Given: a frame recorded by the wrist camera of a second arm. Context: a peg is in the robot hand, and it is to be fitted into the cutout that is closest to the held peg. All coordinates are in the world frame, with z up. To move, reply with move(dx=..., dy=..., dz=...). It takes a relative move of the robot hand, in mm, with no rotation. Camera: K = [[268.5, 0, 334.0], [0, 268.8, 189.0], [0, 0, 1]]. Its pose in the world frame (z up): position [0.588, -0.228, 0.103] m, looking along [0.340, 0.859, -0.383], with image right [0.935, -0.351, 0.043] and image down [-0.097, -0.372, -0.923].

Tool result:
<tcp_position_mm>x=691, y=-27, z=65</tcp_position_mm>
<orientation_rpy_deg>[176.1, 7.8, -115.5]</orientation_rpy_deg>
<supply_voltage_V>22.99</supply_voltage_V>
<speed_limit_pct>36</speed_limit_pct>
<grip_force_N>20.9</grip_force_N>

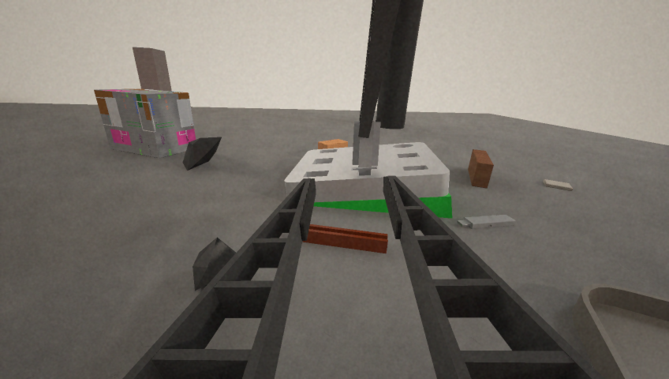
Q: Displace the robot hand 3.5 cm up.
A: move(dx=0, dy=0, dz=35)
